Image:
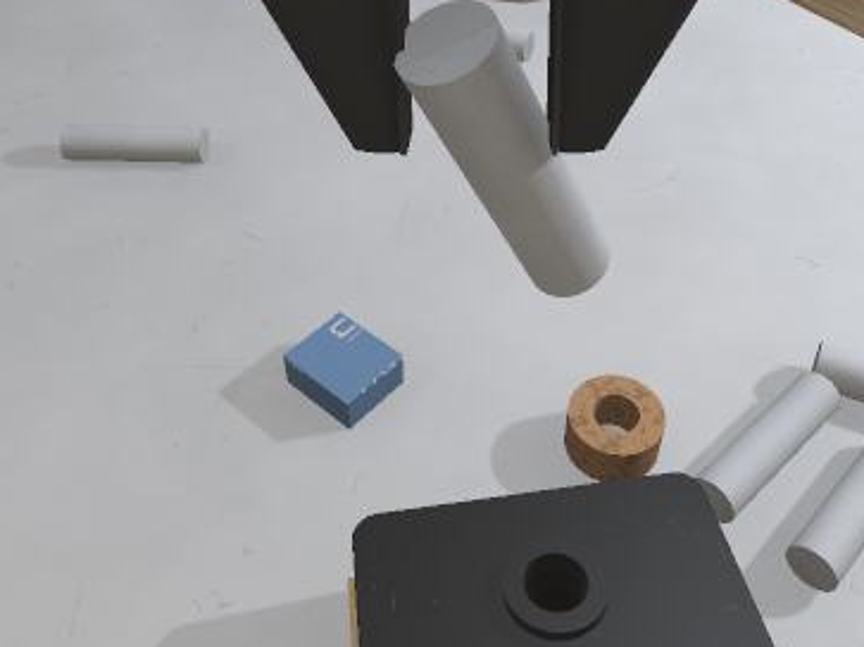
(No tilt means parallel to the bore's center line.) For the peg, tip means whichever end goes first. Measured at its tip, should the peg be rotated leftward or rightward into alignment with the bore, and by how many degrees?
Leftward, 18°
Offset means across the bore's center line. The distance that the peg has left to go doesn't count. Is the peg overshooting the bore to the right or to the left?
left
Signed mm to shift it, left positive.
-1.7 mm
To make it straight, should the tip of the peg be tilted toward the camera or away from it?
The tip should be tilted 22° toward the camera.
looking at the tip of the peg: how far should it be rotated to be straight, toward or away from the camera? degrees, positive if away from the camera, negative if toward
-22°
